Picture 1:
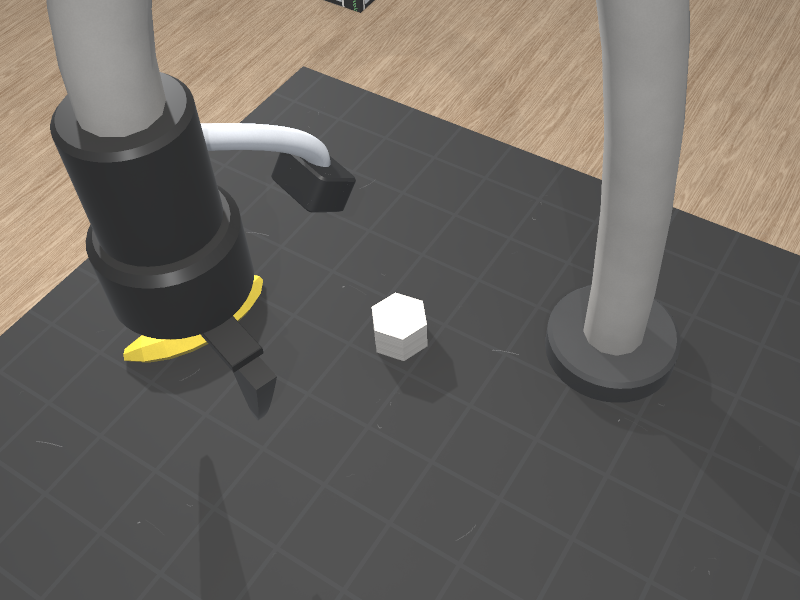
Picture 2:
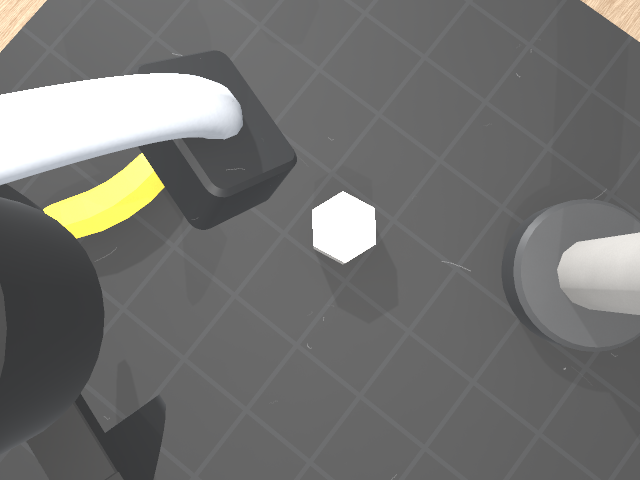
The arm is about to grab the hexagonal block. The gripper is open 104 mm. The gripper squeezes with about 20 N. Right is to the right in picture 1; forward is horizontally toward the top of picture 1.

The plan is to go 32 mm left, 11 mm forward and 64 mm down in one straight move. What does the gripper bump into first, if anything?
The banana
